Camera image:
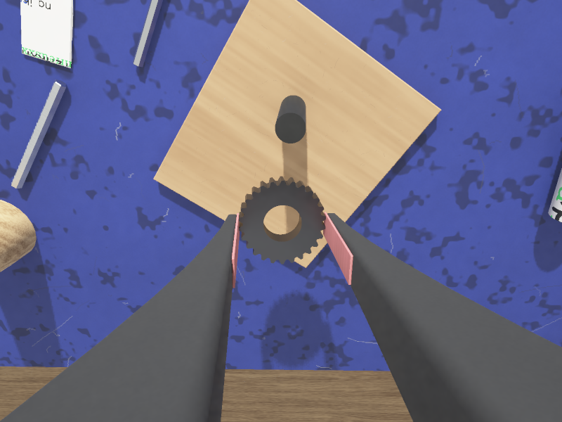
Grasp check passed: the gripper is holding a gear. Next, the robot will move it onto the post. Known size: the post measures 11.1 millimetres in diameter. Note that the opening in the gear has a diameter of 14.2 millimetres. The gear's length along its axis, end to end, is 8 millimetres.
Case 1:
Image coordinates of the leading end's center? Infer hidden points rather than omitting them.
[281, 217]

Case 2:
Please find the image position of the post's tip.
[290, 128]

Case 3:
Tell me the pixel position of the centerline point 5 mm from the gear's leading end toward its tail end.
[282, 221]

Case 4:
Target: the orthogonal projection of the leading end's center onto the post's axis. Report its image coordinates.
[289, 132]

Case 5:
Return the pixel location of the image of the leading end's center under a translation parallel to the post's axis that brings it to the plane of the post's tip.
[281, 211]

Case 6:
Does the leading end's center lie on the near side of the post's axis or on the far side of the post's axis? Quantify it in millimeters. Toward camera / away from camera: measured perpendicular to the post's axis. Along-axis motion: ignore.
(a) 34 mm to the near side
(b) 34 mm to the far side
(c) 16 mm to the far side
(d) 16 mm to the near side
b

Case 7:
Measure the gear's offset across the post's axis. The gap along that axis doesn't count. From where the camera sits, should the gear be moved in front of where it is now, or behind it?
in front

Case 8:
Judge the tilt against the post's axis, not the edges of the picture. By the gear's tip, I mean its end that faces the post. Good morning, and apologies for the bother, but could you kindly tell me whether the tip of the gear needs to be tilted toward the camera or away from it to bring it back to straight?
Toward

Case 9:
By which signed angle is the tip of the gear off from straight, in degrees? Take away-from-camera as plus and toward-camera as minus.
+10°
